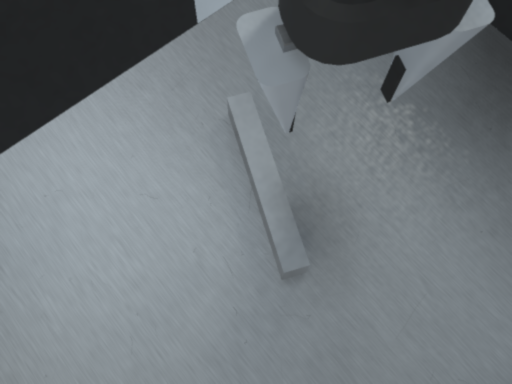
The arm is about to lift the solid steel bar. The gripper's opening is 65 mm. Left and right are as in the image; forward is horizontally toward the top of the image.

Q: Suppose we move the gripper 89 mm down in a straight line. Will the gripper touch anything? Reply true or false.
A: true
